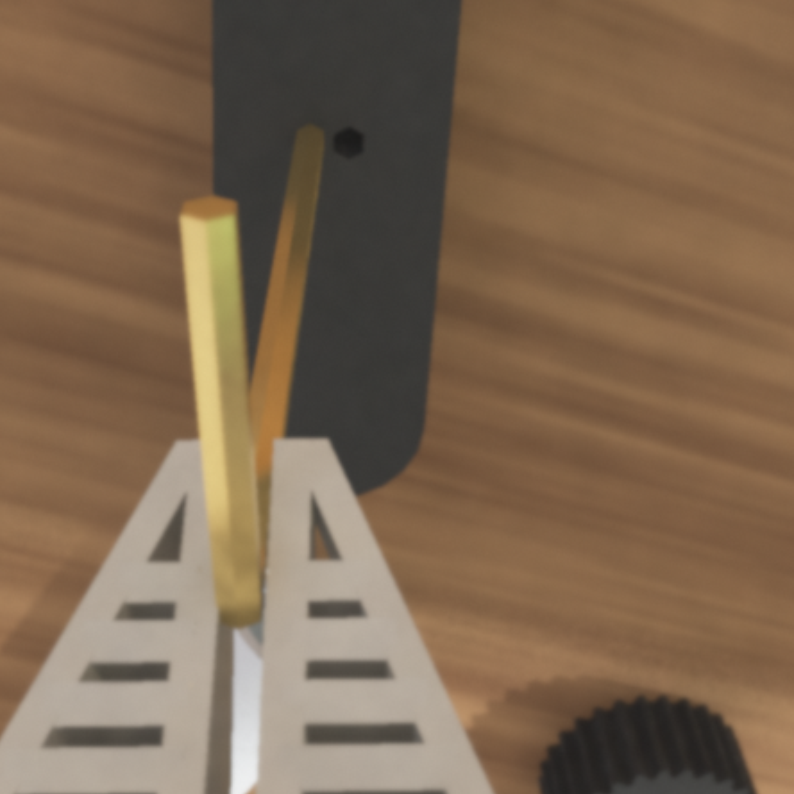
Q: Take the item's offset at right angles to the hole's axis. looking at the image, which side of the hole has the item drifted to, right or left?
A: left
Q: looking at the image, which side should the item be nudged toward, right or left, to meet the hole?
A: right
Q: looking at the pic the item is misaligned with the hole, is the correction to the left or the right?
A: to the right
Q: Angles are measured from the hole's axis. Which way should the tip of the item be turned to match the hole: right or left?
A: Left
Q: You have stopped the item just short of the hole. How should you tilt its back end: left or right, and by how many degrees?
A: Right, 5°
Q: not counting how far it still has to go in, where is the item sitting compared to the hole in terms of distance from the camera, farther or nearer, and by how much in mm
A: nearer, 1.2 mm
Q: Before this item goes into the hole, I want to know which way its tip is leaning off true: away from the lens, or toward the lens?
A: Away from the lens
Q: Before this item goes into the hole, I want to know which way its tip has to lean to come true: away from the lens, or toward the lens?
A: Toward the lens
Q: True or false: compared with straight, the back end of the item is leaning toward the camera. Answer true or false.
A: true
